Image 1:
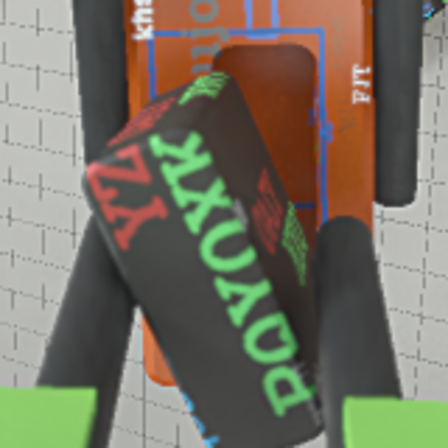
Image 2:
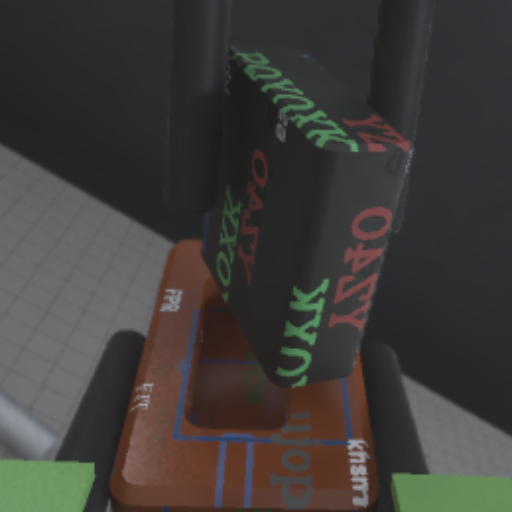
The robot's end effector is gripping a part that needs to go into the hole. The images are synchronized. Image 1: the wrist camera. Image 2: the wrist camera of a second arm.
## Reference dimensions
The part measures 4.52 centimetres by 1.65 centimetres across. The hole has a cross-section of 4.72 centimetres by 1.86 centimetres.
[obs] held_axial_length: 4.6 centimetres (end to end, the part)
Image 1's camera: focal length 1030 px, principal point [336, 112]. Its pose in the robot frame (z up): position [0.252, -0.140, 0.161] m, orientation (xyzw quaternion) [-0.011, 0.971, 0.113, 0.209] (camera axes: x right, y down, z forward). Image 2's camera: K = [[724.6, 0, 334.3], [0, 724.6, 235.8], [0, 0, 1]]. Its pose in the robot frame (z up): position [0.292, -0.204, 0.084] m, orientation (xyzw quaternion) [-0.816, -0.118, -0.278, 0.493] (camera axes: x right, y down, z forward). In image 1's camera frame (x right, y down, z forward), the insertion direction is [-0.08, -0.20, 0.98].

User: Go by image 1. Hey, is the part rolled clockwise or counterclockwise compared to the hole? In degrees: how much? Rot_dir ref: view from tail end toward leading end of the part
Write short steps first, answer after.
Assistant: Across its leading end, its midline runs from [200, 219] to [279, 187]
Matched to the hole, that would run from [196, 204] to [283, 203]
So it's rolled about 22° counterclockwise
Final answer: Counterclockwise, 22°

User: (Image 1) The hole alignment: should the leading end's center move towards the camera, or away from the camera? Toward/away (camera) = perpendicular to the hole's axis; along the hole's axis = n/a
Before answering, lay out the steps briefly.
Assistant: Image 1: leading end at [239, 203], hole at [267, 177]
Image 2: leading end at [270, 309], hole at [242, 341]
Let g be the gap along the axis, d the offset away from image 1's camera, and s the offset to the right in image 1
s ≈ -4.8 mm
In image 1 it looks 4.2 mm out along the axis: 0.27 g + 0.96 d + 0.05 s = 4.2
In image 2 it looks 6.6 mm out along the axis: 0.78 g + 0.62 d + 0.02 s = 6.6
Solving: g = 6.3 mm, d = 2.8 mm
Final answer: Towards

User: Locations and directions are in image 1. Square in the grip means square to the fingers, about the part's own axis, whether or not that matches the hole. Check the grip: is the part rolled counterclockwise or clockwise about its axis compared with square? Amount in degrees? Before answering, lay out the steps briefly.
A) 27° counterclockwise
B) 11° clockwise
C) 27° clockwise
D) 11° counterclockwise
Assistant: Across its leading end, its midline runs from [200, 219] to [279, 187]
Square in the fingers, that would run from [196, 200] to [283, 207]
So it's rolled about 27° counterclockwise
Final answer: A

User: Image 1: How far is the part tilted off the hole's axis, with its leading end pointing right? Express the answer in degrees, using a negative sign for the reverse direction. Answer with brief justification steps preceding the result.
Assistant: Leading end at [239, 203]
30 mm back along its center line: [220, 264]
If it were straight, that would be at [237, 265]
The difference has a component of 17.5 px left
At about 7.09 px/mm, that's 17.5 / 7.09 = 2.5 mm
Its tail end leans asin(2.5 / 30) = 5° that way, so its leading end points right
Final answer: 5

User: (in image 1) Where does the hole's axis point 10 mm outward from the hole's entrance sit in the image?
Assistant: [268, 193]

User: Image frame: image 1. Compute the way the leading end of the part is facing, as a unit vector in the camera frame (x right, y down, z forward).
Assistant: [0.00, -0.20, 0.98]

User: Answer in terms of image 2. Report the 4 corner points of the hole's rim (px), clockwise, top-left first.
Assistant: [205, 273], [288, 278], [291, 431], [180, 427]

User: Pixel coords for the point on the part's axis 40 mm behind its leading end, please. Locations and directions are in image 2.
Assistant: [304, 119]

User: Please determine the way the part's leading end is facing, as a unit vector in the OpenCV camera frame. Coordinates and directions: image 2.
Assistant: [-0.19, 0.85, 0.49]

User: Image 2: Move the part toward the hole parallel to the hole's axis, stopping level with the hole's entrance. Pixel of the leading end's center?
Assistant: [267, 334]

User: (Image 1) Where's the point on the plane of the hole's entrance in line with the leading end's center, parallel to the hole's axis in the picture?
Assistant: [240, 193]

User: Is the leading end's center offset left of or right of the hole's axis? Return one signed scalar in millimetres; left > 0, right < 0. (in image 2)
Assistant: -4.8
